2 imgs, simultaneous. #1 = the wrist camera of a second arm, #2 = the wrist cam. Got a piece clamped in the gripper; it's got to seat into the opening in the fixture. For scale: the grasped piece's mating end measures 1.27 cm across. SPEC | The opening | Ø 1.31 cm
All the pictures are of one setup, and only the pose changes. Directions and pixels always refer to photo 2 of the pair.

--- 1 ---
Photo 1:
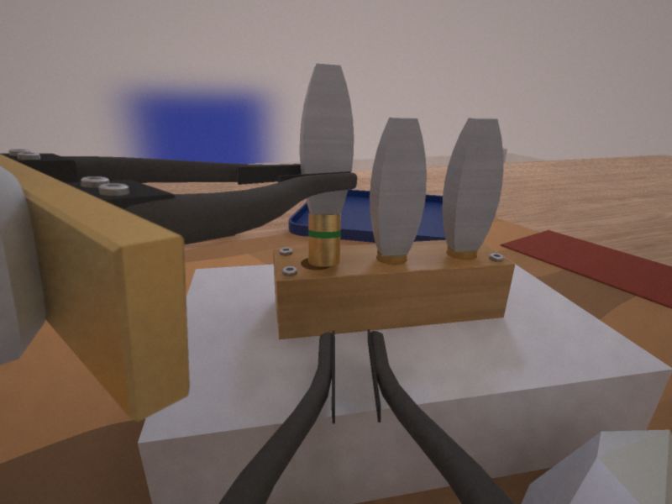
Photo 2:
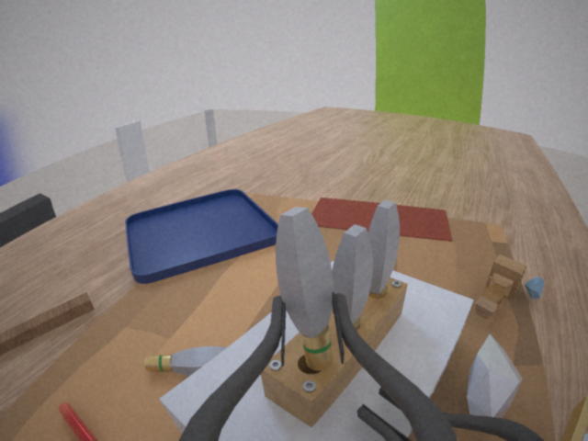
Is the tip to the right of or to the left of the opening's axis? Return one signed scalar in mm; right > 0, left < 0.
4.2
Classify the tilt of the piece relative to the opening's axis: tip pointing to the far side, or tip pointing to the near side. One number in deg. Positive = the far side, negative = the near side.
-8
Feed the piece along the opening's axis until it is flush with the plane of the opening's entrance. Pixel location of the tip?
[320, 363]

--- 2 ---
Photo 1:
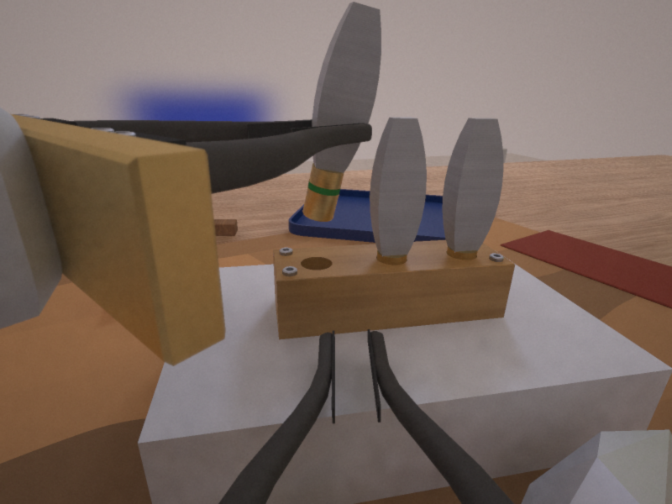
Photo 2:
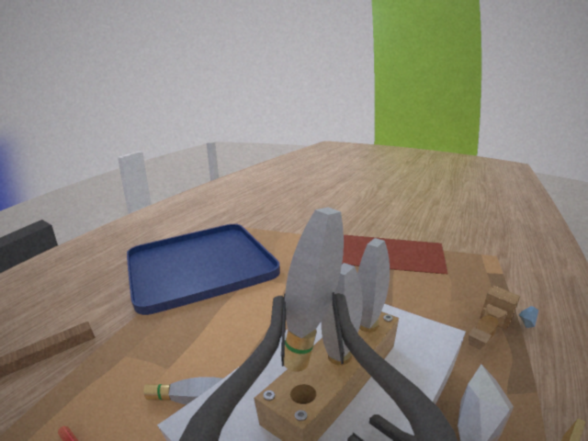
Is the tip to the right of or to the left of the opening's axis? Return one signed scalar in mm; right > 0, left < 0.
-3.3
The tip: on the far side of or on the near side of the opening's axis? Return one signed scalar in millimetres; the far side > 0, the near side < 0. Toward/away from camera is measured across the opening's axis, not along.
4.7
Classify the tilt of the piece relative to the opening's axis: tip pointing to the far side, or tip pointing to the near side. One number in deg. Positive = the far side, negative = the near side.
-4
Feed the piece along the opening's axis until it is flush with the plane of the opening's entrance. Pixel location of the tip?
[296, 387]

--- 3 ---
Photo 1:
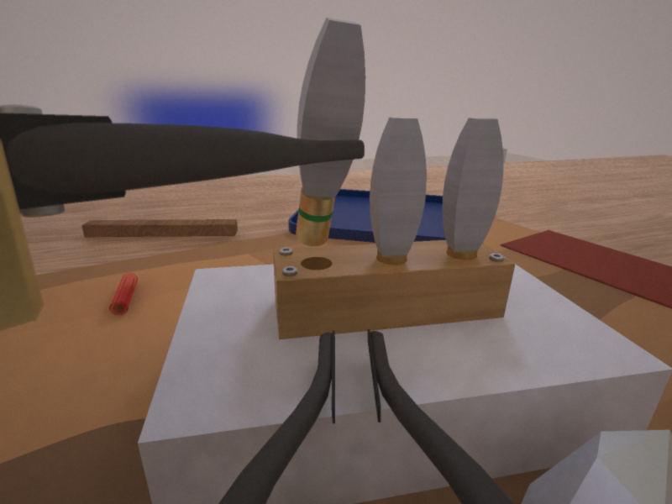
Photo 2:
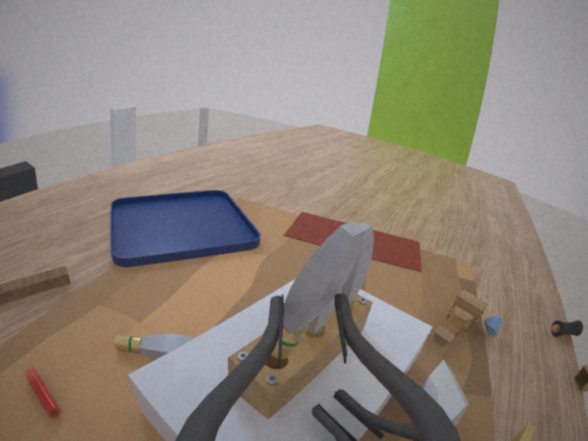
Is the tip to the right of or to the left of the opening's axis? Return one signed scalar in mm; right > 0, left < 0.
0.5
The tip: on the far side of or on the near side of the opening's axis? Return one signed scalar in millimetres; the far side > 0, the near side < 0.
-3.0
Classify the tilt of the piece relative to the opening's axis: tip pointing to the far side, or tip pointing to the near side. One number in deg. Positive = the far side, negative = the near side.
4
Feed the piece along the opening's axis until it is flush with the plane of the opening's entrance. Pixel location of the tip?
[276, 364]

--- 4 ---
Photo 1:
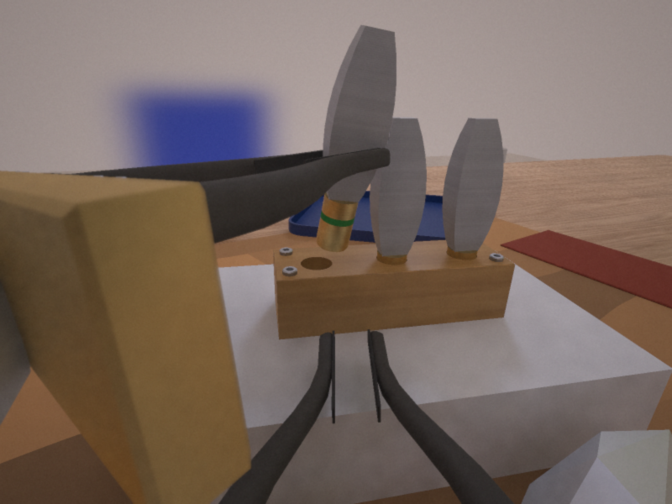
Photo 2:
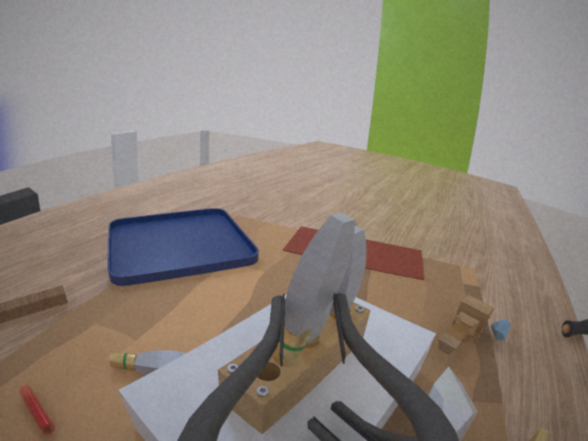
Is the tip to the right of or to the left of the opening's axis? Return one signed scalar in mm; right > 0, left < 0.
7.7
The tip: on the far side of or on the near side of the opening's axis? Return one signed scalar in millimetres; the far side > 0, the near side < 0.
0.6
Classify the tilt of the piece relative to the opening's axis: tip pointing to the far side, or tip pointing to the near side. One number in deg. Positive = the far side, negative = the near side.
0
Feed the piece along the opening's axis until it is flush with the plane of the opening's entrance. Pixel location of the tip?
[283, 371]

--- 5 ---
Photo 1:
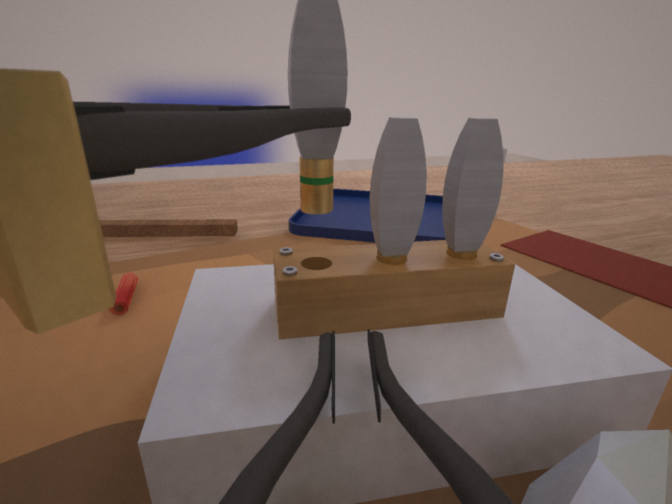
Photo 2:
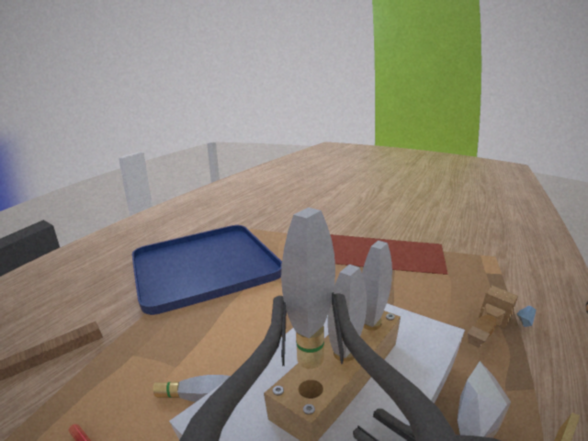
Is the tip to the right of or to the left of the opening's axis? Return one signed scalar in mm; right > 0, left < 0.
0.0
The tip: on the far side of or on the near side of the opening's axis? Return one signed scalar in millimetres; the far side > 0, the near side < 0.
0.0
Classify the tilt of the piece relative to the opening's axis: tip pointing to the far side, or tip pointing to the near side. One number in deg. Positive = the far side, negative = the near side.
0
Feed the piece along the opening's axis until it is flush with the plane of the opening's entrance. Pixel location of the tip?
[310, 389]

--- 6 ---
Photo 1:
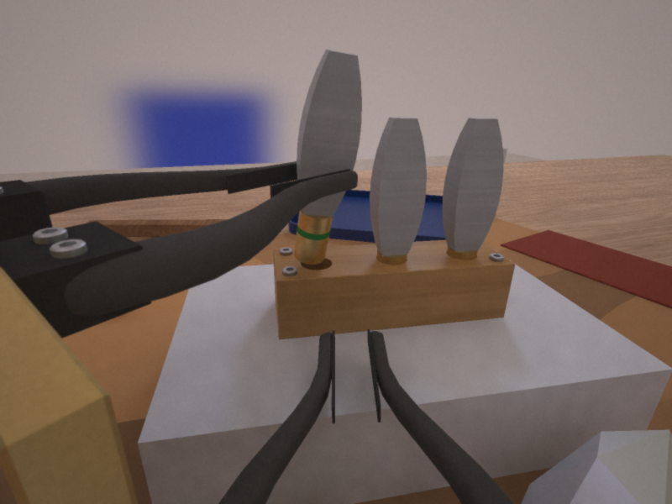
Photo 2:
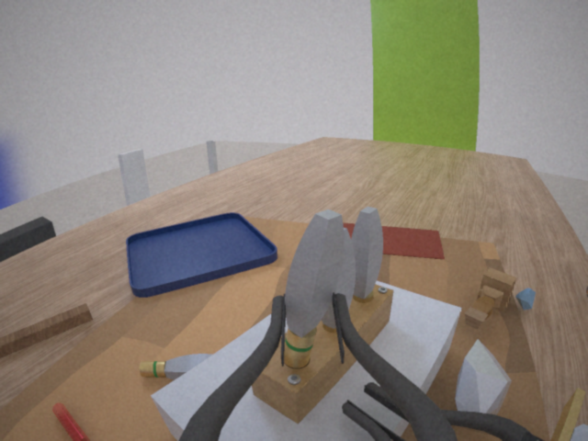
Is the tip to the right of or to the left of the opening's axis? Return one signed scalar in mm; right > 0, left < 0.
-0.9
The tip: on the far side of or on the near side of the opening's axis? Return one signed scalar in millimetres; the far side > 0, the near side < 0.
-3.4
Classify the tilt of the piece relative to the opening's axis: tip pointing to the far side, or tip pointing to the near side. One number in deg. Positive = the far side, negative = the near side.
1
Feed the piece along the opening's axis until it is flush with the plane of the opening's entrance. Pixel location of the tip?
[295, 364]
